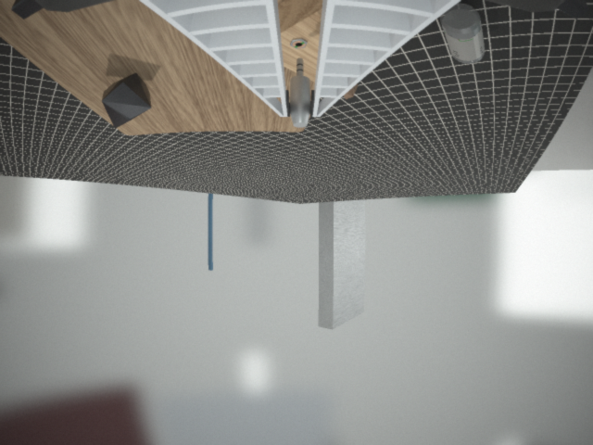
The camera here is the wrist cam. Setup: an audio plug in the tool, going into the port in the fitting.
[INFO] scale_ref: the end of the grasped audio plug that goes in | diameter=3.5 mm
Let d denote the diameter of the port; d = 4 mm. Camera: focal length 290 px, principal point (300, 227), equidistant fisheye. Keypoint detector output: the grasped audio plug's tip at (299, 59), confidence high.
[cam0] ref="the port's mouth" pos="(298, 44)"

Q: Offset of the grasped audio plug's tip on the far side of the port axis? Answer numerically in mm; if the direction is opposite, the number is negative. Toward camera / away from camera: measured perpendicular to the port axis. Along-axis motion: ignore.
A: 0.0
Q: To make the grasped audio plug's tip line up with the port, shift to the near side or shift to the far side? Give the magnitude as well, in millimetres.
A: 0.0 mm
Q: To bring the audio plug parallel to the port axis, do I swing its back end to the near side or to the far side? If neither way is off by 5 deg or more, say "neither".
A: neither
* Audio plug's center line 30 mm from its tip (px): (300, 107)
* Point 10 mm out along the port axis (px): (298, 58)
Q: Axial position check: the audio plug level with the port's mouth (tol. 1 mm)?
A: No
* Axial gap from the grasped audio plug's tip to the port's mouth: 10.2 mm
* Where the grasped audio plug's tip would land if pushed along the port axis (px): (299, 44)
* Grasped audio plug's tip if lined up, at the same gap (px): (298, 59)
